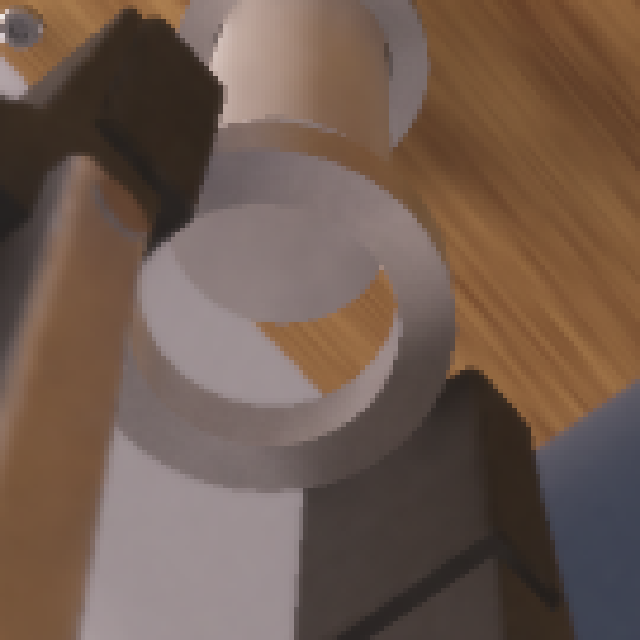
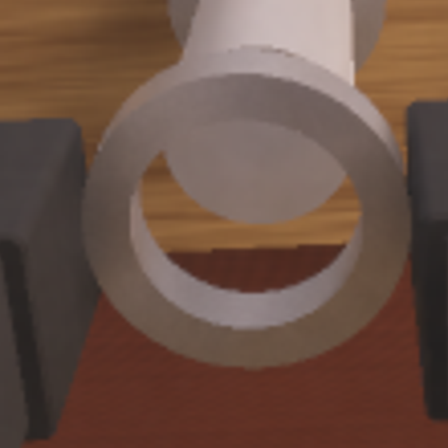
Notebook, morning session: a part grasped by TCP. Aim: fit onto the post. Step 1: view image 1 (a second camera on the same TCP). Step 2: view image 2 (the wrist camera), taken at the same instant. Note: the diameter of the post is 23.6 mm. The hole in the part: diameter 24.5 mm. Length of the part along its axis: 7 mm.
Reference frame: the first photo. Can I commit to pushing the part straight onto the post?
Yes. It's lined up and straight, so guide it straight on.
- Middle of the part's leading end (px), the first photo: (269, 292)
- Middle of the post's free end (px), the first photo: (279, 223)
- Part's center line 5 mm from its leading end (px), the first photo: (266, 316)
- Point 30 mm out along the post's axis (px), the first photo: (261, 361)
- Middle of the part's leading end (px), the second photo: (250, 196)
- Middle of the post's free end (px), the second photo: (258, 137)
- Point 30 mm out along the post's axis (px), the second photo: (242, 256)
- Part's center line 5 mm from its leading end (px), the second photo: (248, 217)
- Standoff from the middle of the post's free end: 16.4 mm
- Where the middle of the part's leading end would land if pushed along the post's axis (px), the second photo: (258, 136)
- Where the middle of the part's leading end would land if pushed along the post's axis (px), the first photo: (278, 223)
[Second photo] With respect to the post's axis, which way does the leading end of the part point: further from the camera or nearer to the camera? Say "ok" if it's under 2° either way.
ok
